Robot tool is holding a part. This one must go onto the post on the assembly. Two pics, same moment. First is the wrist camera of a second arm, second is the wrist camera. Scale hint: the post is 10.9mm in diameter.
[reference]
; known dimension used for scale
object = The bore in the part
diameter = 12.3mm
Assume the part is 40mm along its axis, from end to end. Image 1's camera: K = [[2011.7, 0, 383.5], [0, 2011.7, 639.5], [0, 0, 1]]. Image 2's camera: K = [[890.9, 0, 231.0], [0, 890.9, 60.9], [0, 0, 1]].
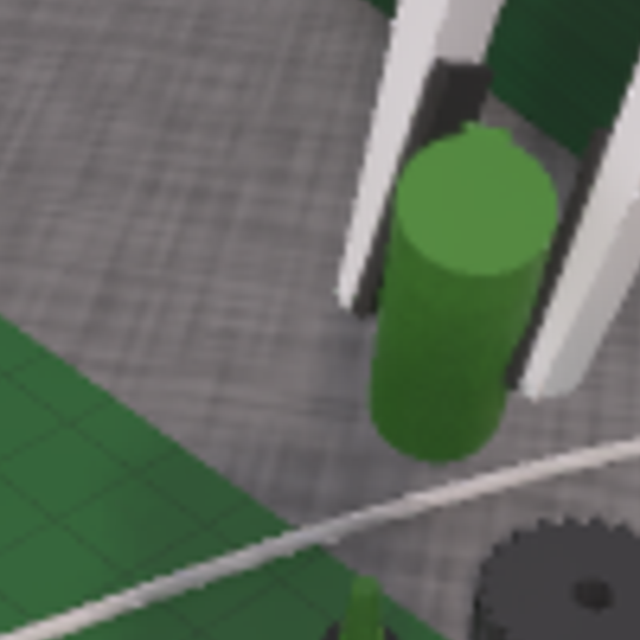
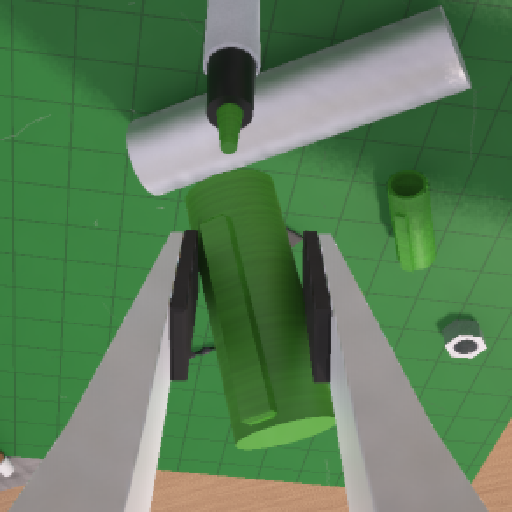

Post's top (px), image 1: (366, 584)
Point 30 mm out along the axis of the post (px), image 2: (224, 268)
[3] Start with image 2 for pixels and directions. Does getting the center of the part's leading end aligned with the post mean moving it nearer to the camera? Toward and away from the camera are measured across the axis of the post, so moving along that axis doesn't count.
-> No
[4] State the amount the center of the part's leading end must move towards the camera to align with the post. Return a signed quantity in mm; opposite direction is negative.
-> -10
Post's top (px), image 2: (228, 148)
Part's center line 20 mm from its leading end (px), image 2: (255, 302)
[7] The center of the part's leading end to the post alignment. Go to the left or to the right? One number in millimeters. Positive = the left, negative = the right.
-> 0
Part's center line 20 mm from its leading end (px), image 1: (454, 312)
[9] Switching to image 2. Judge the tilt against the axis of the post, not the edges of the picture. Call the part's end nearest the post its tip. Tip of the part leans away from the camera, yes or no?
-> No
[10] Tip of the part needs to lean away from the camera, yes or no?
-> Yes
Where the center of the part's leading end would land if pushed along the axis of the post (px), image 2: (231, 109)
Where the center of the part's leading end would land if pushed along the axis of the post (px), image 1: (419, 541)
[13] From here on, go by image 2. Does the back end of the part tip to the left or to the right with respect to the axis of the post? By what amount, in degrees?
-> 14° right
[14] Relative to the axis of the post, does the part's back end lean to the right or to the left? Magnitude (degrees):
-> 14° right
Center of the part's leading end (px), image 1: (435, 402)
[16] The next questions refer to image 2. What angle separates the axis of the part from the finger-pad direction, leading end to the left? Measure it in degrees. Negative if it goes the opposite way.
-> 13
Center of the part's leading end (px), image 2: (228, 190)
